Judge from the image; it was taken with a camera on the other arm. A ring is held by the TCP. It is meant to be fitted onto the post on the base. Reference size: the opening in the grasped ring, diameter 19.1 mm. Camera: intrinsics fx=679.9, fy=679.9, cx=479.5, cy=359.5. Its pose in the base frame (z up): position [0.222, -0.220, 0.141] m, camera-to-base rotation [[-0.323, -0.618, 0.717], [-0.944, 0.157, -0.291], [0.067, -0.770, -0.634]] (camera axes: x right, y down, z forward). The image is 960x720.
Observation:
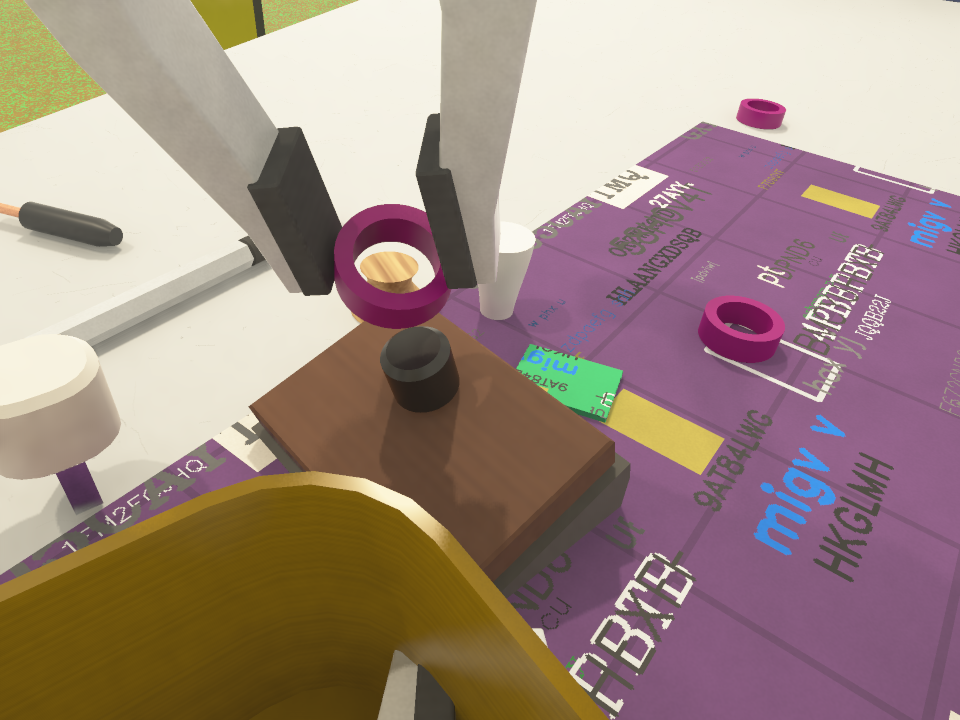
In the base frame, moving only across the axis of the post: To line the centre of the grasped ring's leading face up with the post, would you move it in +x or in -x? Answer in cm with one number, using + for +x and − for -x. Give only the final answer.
-0.8
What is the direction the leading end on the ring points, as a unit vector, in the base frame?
[0.46, -0.02, -0.89]
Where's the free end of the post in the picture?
[413, 347]
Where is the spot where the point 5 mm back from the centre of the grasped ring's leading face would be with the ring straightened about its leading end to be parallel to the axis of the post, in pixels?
[388, 261]
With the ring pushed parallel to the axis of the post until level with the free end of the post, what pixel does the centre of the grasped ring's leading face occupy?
[410, 323]
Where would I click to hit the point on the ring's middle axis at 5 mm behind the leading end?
[395, 265]
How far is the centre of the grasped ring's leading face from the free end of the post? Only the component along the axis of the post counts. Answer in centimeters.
1.6 cm
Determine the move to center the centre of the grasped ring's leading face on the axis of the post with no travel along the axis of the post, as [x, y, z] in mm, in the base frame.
[-7.9, 1.3, -1.3]
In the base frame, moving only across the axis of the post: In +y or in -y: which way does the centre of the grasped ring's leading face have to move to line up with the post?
+y
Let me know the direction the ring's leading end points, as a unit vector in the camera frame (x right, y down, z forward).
[-0.19, 0.40, 0.90]
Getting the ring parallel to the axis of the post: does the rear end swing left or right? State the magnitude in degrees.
14° left
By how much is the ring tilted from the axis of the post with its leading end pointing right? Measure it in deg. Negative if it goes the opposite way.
-14
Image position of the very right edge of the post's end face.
[439, 338]
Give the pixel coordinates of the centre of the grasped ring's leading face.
[394, 276]
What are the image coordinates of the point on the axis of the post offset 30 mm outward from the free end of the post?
[380, 255]
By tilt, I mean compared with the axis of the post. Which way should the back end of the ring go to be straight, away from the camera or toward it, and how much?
Away from the camera, 21 degrees.
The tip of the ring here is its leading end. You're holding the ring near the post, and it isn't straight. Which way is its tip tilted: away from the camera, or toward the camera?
away
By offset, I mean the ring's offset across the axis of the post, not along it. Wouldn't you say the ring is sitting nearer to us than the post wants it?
No
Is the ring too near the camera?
No
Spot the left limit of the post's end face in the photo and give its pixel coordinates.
[386, 357]
